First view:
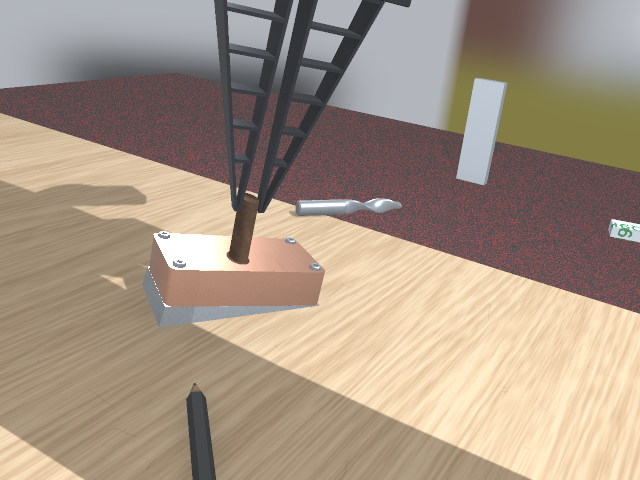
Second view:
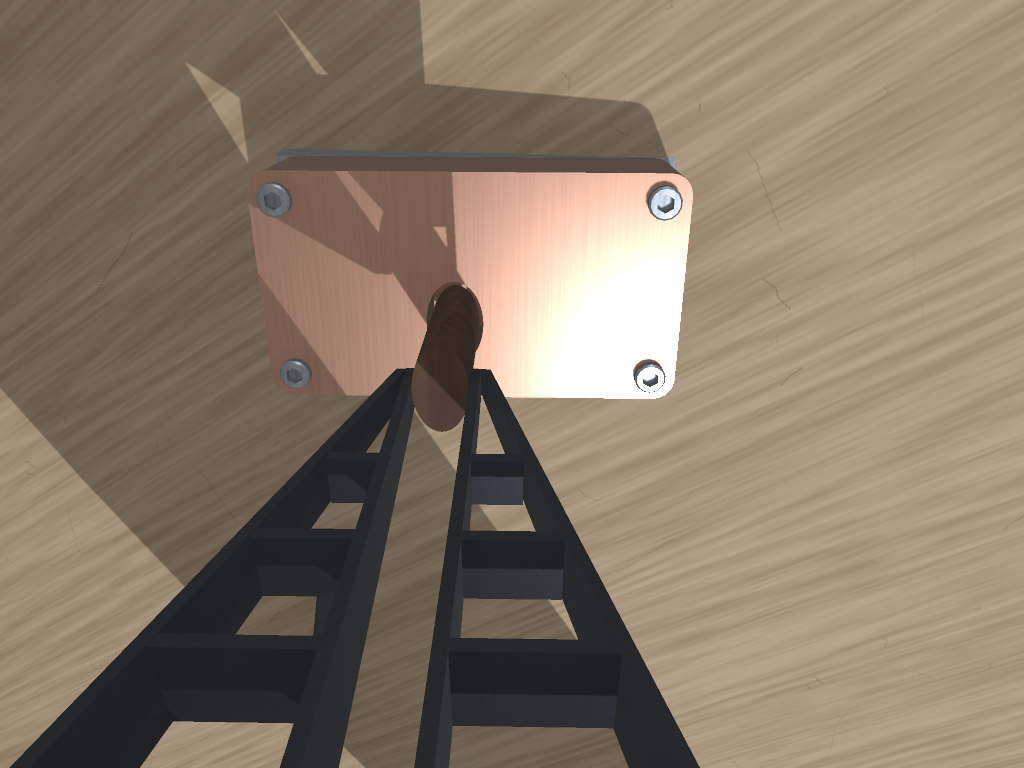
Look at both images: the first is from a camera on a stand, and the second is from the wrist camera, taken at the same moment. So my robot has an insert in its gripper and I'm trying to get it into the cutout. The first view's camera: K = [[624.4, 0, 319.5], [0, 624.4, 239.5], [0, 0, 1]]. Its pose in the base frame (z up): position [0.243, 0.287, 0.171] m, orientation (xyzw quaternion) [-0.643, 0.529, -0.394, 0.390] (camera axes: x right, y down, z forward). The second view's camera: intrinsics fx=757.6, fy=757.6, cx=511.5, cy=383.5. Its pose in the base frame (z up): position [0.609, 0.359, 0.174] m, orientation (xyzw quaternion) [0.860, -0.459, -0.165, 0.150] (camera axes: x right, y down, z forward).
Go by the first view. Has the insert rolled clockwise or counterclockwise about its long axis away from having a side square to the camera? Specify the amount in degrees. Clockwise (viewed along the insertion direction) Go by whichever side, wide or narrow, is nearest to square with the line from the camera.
22° counterclockwise

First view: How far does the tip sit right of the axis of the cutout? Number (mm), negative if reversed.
0

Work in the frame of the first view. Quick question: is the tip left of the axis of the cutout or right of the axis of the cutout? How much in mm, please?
0 mm

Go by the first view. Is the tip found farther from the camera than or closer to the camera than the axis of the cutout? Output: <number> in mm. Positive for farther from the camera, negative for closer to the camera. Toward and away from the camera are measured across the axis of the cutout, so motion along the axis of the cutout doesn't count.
1

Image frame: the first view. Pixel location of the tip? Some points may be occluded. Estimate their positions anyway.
(238, 257)

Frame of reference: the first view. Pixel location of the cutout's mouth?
(237, 257)

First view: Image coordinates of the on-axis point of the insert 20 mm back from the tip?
(244, 222)

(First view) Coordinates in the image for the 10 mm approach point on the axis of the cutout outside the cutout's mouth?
(241, 240)

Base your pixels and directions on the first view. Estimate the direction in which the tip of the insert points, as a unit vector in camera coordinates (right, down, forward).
[-0.21, 0.92, 0.33]

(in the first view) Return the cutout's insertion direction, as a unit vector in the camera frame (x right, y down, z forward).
[-0.21, 0.92, 0.33]

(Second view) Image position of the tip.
(456, 321)

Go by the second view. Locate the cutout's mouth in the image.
(454, 323)

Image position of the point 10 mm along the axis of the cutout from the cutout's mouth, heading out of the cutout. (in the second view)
(450, 340)

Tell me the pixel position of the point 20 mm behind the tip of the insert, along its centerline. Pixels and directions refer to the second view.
(447, 357)

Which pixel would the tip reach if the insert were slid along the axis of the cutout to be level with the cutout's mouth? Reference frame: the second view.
(456, 321)

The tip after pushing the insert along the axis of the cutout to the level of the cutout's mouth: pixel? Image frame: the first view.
(238, 257)

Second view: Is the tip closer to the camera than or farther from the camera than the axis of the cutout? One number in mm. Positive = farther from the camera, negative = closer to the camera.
-1
